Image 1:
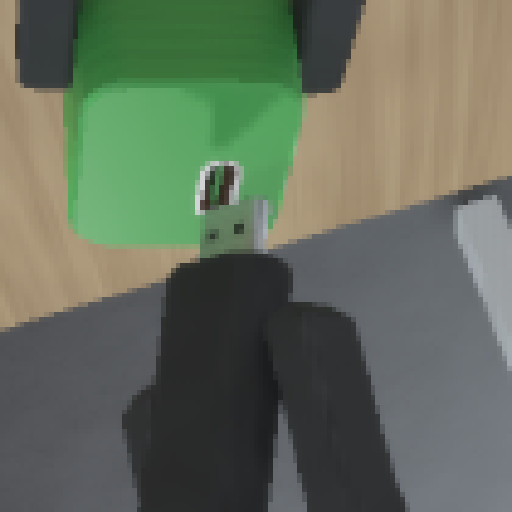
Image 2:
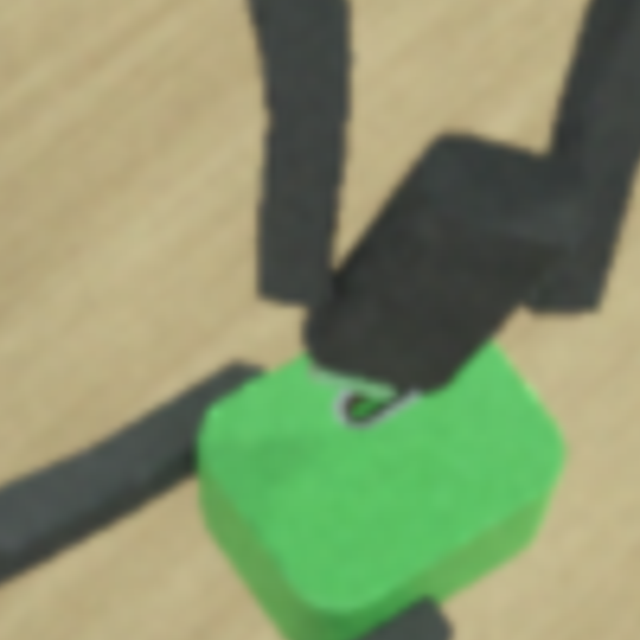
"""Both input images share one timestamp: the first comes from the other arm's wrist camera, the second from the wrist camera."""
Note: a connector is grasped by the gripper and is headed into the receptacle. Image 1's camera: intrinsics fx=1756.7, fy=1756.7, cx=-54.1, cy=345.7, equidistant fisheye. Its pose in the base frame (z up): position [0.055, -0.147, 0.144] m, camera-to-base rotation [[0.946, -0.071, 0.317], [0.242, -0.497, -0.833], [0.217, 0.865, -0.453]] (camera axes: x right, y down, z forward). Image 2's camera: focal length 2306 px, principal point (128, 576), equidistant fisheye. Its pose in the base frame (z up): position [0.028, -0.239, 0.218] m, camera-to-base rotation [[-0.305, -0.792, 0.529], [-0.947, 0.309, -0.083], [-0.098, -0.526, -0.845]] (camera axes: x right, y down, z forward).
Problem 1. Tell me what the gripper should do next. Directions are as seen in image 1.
Tilt the connector's rear end 11° right and 10° toward the camera, pivoting on its tip. Roll it 41° counterclockwise, as seen from its rear end. Move the connector 1.7 mm left and 3.1 mm away from the camera. Then push it straight in.
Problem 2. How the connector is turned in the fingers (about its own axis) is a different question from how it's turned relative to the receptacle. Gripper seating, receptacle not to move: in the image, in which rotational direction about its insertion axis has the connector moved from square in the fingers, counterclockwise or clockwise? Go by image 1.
Clockwise
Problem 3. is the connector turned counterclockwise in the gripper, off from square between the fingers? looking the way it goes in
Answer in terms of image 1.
no
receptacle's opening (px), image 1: (218, 189)
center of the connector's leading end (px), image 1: (236, 206)
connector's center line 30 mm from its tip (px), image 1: (204, 492)
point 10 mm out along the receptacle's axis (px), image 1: (226, 269)
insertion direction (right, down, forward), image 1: [0.00, -0.86, 0.51]
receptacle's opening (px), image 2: (386, 391)
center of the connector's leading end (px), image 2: (350, 378)
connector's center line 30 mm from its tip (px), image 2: (479, 224)
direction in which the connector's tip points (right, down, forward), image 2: [-0.23, 0.31, 0.92]
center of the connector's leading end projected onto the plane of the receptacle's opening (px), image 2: (347, 400)
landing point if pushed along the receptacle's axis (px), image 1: (232, 170)
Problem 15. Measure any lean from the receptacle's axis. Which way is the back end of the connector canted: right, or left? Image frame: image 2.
It's canted right.
